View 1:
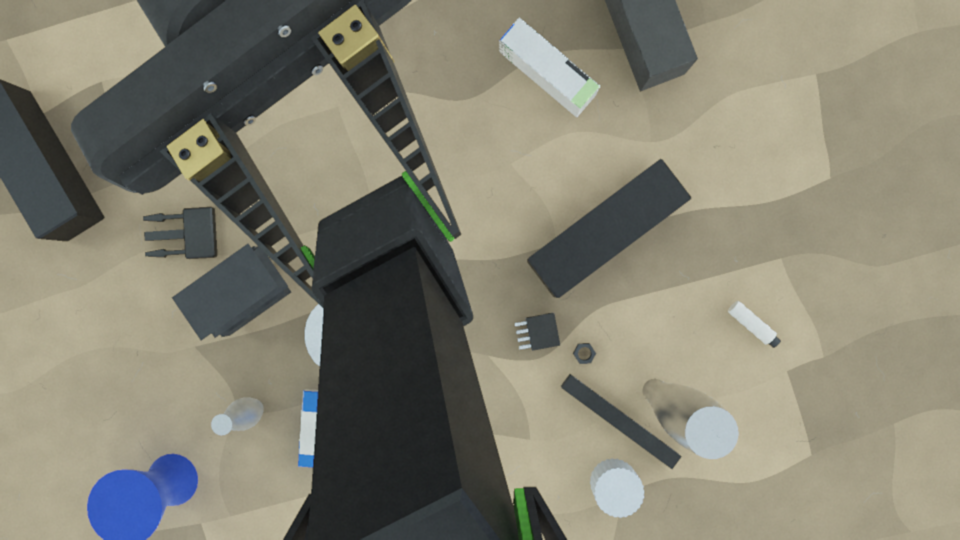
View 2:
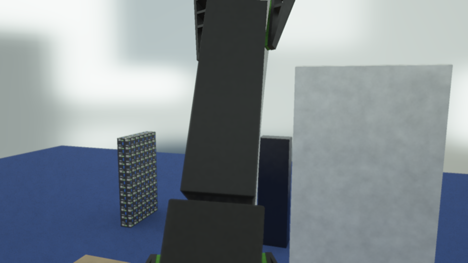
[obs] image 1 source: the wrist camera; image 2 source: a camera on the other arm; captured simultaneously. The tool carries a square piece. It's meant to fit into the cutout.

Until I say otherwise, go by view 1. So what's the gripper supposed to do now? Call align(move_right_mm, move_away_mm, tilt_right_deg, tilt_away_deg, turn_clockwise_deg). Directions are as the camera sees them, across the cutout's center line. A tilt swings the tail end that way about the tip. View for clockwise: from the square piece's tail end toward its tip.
align(0.2, 0.3, 0, 0, 0)

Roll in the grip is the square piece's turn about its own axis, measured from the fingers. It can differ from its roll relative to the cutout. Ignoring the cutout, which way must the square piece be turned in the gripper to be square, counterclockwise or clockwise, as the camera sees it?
It must be turned clockwise in the gripper.

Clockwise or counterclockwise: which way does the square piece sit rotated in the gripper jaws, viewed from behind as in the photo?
Counterclockwise

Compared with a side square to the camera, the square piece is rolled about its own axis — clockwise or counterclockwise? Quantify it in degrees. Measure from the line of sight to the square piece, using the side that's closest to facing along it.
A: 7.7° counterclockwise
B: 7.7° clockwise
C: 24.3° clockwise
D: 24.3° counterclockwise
D

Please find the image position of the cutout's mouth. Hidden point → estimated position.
(395, 303)

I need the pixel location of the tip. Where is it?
(395, 307)

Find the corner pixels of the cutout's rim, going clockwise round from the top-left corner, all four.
(322, 289), (414, 239), (463, 317), (377, 363)

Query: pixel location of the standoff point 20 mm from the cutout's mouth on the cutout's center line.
(399, 337)

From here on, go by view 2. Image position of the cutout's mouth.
(219, 209)

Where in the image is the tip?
(220, 203)

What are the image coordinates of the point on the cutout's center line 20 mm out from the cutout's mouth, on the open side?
(223, 166)

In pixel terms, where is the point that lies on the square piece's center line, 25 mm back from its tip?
(225, 150)

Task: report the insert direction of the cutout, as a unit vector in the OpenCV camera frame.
[-0.08, 0.93, -0.36]

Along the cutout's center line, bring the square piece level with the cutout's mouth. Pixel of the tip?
(219, 209)

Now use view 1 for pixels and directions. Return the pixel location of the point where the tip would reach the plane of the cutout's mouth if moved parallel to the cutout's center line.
(394, 303)

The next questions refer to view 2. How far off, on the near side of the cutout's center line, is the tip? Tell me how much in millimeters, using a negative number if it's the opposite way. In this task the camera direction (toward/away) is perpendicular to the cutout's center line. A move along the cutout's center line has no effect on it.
0.3
